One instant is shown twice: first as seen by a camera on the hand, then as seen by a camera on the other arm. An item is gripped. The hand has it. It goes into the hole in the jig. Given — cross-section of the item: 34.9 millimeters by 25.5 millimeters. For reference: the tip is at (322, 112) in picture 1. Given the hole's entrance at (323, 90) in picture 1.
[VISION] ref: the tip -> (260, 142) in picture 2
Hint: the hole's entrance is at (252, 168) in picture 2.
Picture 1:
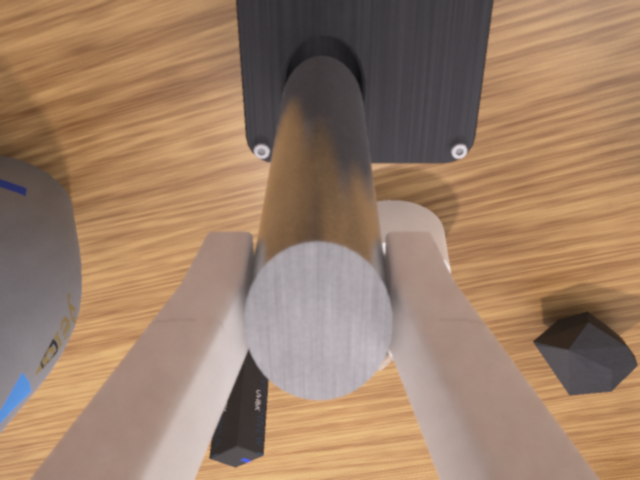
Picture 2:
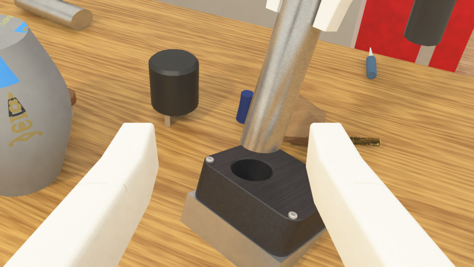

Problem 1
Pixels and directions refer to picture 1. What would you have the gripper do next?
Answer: It's lined up and straight, so guide it straight in.
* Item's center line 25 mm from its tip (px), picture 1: (321, 144)
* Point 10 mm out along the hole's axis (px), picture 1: (323, 100)
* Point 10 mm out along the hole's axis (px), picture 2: (256, 156)
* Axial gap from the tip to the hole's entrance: 20.6 mm
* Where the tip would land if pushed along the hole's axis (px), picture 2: (252, 168)
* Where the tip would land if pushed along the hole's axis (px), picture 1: (322, 90)

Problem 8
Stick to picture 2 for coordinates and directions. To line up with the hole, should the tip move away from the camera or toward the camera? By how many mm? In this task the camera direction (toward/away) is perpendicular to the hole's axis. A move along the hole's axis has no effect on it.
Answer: 0.2 mm toward
